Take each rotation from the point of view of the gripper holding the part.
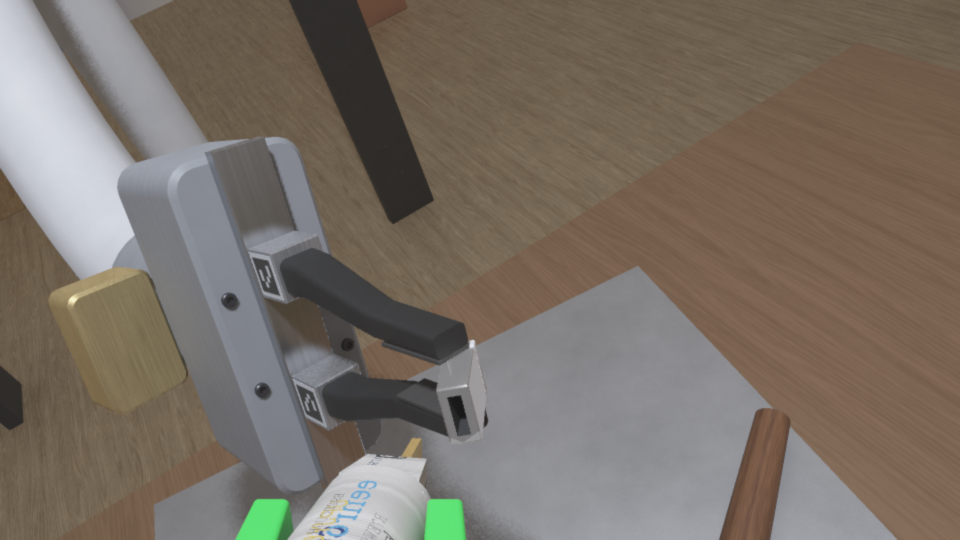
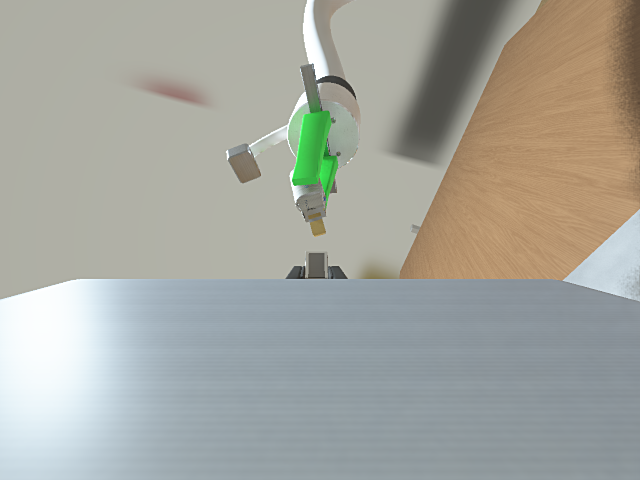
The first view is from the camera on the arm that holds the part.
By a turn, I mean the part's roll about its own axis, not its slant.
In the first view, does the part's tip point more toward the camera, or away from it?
away
